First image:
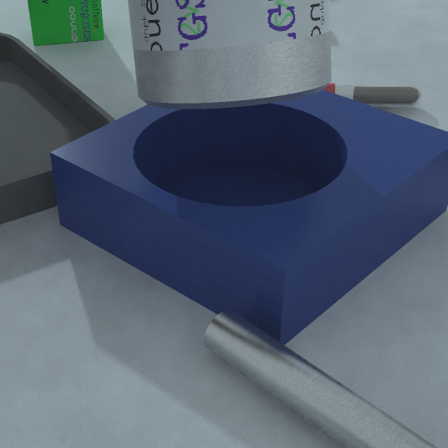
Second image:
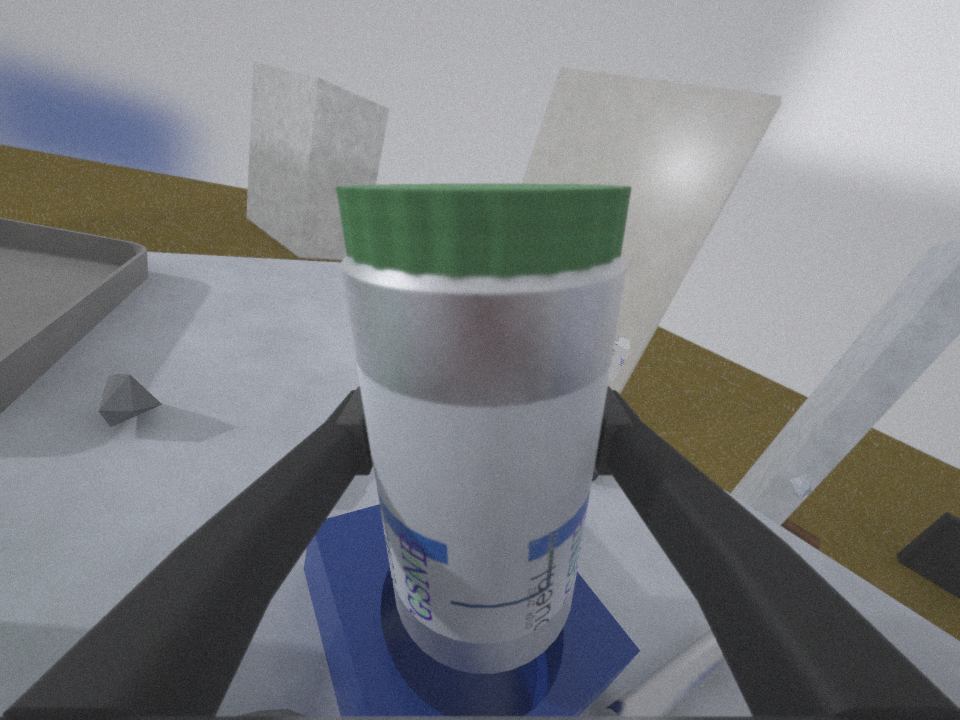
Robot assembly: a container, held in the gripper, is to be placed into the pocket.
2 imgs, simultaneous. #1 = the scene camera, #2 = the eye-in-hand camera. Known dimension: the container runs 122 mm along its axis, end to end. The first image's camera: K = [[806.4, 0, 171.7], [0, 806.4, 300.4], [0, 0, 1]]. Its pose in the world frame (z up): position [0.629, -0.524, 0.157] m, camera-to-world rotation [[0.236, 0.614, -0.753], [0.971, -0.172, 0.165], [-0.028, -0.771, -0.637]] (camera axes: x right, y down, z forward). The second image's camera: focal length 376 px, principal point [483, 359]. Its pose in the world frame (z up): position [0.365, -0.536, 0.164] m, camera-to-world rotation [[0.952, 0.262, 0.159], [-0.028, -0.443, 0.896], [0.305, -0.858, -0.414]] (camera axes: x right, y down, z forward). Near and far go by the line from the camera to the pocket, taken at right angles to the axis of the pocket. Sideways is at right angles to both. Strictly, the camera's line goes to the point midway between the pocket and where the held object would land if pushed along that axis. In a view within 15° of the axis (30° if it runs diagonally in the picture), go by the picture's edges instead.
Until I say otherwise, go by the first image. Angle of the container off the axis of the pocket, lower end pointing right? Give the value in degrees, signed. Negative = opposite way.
+5
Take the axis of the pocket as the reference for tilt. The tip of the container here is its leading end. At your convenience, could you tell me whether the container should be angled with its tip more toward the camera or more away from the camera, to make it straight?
Away
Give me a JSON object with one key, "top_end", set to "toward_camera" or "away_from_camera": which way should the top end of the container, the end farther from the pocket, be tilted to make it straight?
{"top_end": "toward_camera"}
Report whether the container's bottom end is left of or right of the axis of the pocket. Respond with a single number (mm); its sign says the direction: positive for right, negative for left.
-2.1
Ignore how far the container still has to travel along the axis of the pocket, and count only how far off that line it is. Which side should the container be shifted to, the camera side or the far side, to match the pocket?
The camera side, 2.1 mm.
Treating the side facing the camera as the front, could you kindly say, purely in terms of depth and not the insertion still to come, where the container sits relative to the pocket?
Behind it
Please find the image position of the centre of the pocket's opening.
[239, 148]
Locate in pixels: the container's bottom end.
[234, 92]
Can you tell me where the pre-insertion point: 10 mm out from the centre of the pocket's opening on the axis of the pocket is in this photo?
[240, 120]
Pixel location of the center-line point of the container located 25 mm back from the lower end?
[228, 7]
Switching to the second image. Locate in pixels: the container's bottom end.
[483, 574]
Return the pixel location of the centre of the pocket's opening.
[475, 602]
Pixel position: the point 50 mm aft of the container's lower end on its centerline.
[483, 460]
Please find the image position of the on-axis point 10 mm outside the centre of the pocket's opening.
[483, 586]
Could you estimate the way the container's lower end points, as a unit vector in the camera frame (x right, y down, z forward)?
[0.00, 0.90, 0.44]
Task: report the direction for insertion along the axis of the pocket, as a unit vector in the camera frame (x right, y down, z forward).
[-0.31, 0.86, 0.41]
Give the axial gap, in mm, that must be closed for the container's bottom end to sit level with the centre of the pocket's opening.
18.1 mm
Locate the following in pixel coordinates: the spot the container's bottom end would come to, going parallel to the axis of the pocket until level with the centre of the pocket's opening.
[468, 605]
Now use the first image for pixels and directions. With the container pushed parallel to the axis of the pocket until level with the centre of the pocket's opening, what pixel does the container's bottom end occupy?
[232, 145]
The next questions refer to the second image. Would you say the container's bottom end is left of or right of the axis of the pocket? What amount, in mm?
left, 1.8 mm
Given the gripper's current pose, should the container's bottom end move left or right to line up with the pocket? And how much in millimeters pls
right, 1.8 mm
